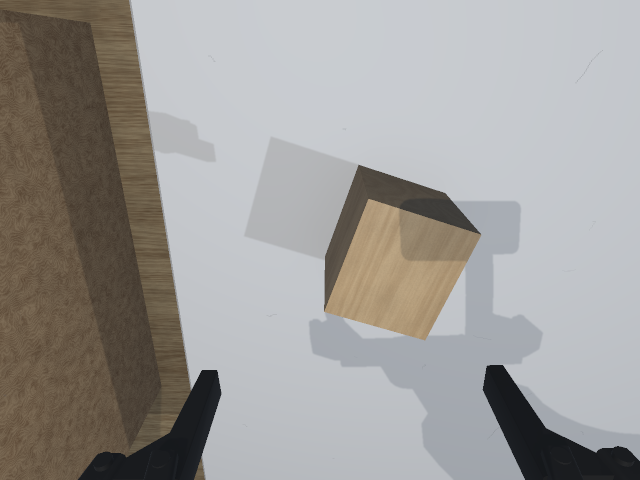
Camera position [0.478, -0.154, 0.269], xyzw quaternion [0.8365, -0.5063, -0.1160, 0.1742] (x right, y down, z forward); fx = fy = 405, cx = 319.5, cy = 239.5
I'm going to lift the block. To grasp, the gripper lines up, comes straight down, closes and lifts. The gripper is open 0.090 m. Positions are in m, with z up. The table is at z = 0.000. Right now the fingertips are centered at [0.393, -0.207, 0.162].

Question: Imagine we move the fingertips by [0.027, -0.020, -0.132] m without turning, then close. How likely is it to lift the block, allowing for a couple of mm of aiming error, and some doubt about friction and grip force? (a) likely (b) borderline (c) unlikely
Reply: a

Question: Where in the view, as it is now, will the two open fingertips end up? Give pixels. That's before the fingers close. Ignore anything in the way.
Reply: [316, 211] and [462, 206]

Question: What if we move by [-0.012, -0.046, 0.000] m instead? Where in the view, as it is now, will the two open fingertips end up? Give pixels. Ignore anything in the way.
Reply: [320, 449] and [565, 446]

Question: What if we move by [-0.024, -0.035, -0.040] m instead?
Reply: [289, 382] and [483, 379]

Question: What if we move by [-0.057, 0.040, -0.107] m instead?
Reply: [167, 295] and [312, 292]
